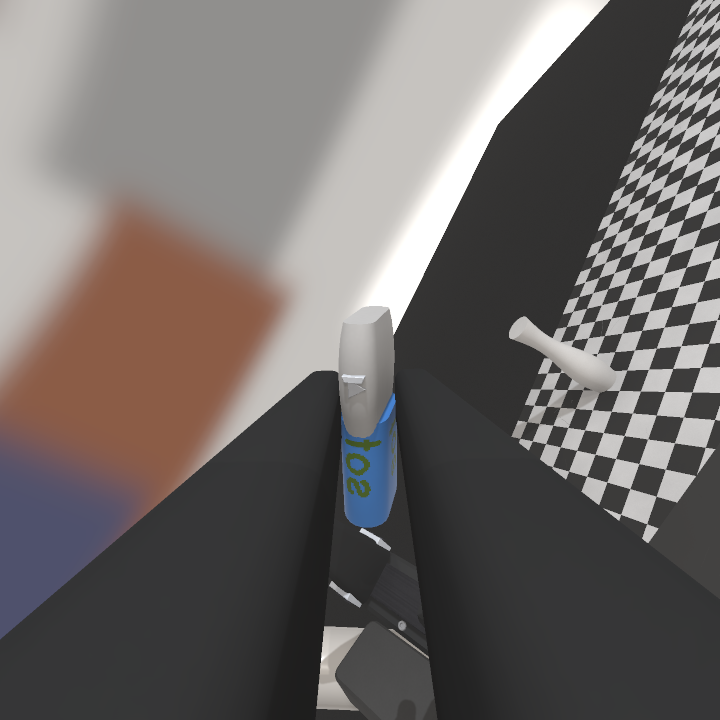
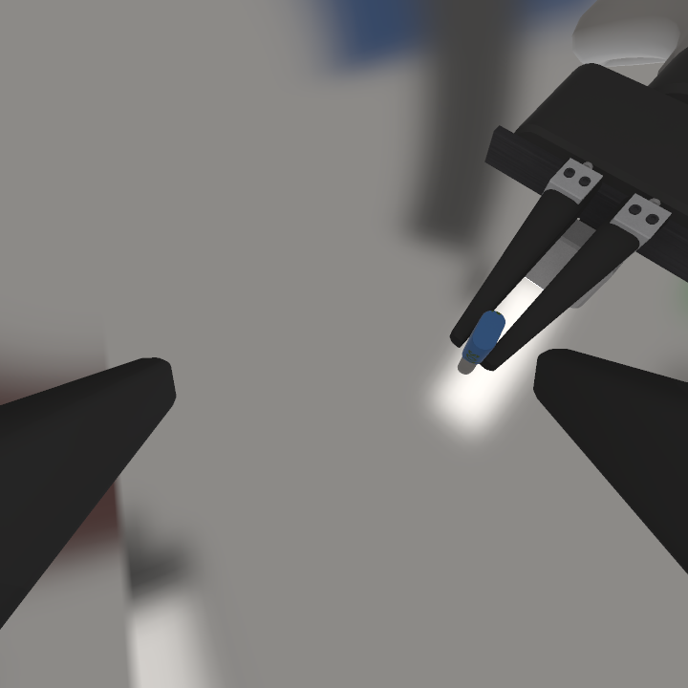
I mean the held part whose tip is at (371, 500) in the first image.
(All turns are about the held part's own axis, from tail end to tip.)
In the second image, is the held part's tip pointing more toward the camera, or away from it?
toward
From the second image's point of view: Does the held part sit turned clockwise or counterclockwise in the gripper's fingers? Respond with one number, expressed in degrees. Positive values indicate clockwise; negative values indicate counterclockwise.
-14.2
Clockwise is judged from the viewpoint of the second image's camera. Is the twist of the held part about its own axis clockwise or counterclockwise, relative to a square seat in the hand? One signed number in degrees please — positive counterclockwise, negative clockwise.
14.2
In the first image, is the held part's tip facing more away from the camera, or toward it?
away
